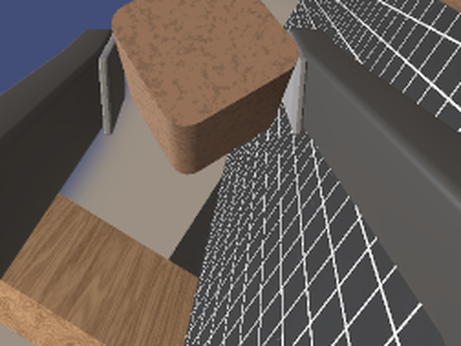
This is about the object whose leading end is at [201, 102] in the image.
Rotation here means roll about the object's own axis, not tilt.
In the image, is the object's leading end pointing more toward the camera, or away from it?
Away
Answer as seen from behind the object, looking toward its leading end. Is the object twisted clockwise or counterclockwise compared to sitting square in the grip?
Counterclockwise
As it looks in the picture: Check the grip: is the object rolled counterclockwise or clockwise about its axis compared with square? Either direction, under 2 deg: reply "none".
Counterclockwise
